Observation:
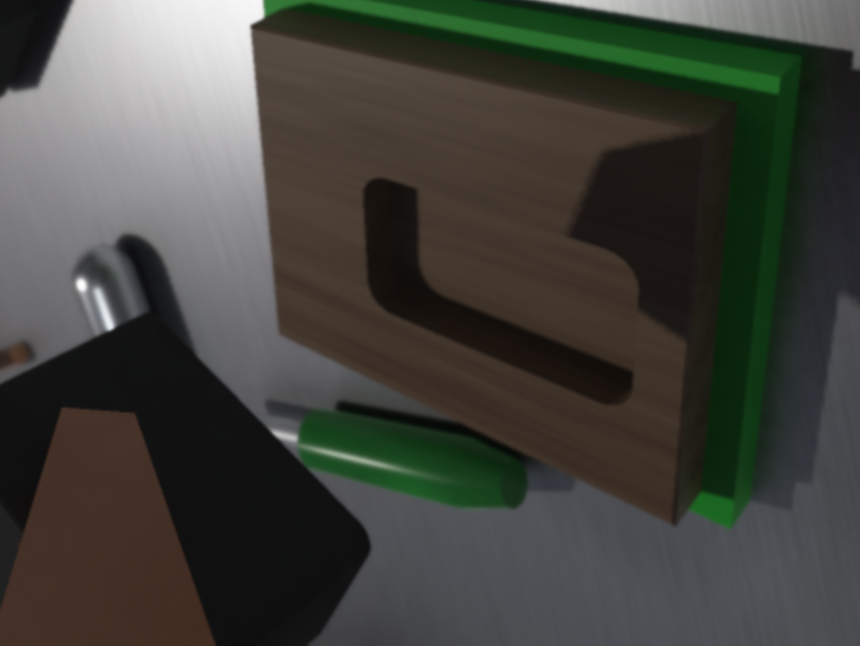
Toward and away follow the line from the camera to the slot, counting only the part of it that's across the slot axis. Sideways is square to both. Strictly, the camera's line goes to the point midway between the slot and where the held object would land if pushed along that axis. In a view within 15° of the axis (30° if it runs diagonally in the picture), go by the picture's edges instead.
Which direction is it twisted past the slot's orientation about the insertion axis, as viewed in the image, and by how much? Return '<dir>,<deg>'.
clockwise,22

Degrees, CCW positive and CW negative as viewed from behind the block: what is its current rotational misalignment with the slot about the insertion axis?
-22°

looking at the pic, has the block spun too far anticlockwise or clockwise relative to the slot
clockwise

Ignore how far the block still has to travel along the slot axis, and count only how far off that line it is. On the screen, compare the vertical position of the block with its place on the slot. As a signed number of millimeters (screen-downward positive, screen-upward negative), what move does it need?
+3 mm

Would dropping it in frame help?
Yes

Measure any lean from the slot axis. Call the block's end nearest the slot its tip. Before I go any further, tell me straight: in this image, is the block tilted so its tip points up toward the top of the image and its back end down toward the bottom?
No

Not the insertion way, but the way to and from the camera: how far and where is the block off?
3 mm too far from the camera

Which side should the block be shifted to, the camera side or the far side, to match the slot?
The camera side, 3 mm.

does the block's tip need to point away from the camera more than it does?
no

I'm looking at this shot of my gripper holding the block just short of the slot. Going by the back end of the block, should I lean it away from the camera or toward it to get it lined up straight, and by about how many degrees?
Away from the camera, 7°
